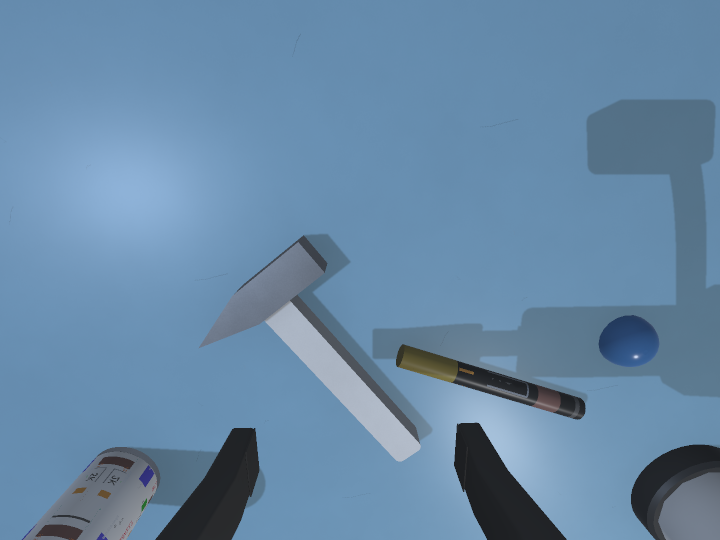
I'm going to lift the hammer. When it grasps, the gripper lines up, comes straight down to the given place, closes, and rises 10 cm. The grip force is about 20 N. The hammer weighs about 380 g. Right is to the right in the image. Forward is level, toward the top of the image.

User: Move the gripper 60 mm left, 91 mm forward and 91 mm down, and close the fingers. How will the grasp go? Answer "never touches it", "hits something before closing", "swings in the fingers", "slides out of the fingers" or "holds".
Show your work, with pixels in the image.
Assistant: Open fingertips: (186, 218) and (329, 216)
Their height above the table: 11 mm
Way in: clear.
Between the pads: nothing. They close 2 mm to the side of it.
Answer: never touches it
